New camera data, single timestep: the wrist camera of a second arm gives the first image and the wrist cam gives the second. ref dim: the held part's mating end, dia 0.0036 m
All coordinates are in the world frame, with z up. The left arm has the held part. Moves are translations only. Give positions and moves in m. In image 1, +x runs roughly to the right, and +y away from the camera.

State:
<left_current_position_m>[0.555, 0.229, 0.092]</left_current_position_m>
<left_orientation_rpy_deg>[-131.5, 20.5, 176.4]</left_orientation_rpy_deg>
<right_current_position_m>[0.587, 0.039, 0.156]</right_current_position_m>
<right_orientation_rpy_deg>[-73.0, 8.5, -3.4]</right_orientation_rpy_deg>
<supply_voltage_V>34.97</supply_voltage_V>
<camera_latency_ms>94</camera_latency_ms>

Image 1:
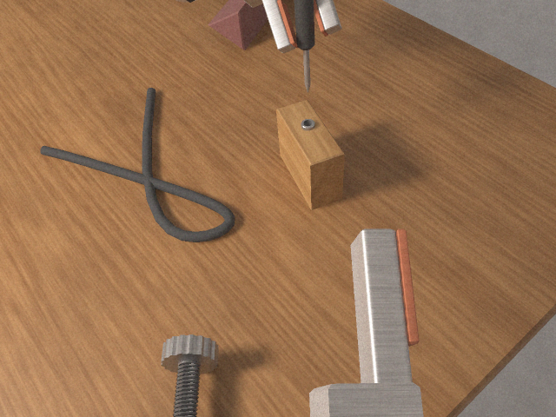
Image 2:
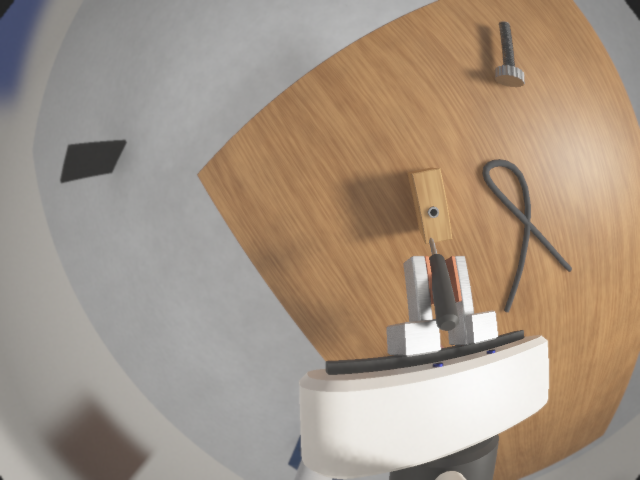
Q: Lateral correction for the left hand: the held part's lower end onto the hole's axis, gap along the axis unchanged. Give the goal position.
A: [0.552, 0.213, 0.092]
